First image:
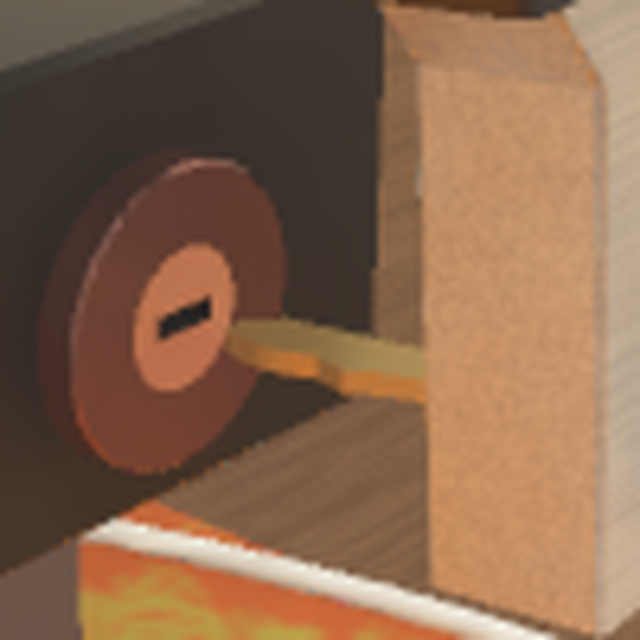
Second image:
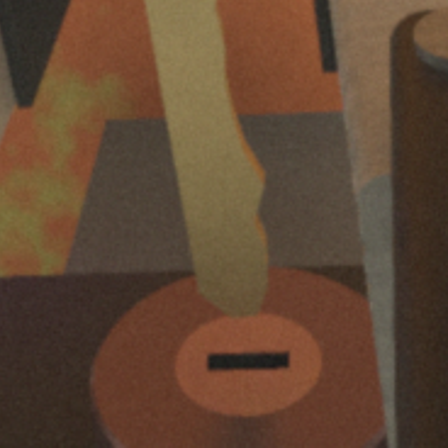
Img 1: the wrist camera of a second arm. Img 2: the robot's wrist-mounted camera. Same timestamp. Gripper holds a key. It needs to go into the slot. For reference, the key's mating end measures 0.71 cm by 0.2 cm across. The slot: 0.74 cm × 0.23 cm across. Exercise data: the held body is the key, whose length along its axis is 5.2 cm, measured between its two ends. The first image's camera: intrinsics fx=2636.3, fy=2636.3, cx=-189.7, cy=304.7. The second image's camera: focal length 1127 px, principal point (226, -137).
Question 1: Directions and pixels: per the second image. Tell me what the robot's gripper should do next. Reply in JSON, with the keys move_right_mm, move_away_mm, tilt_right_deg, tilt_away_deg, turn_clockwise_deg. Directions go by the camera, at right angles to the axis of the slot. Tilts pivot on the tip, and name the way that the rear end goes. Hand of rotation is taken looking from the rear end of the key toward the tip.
{"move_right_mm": 0.0, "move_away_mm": 0.0, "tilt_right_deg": 5, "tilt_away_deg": 2, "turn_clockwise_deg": 0}
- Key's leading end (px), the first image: (233, 335)
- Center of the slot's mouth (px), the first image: (184, 318)
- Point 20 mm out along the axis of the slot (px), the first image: (371, 382)
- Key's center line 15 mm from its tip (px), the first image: (385, 372)
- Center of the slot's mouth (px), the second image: (248, 361)
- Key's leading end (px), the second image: (244, 309)
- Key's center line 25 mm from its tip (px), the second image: (201, 57)
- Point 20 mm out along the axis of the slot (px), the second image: (234, 163)
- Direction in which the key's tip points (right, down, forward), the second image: [0.14, 0.94, 0.31]
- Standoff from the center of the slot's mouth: 5.5 mm
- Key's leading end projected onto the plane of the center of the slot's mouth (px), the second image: (248, 361)
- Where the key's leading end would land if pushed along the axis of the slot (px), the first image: (184, 318)
